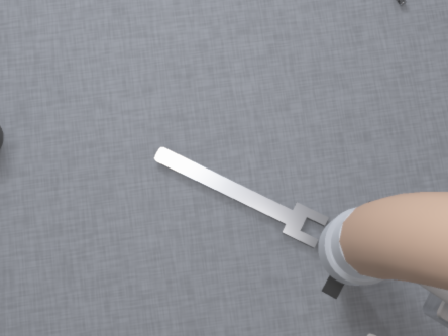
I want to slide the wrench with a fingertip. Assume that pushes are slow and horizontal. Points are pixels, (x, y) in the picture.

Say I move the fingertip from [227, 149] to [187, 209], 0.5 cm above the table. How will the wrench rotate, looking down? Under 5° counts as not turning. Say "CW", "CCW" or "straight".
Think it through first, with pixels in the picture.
In the picture, it goes mostly down.
The center of mass is at [246, 196].
The push's line passes left of the center of mass.
Pushing down, left of the center of mass, turns it counterclockwise.
Answer: CCW
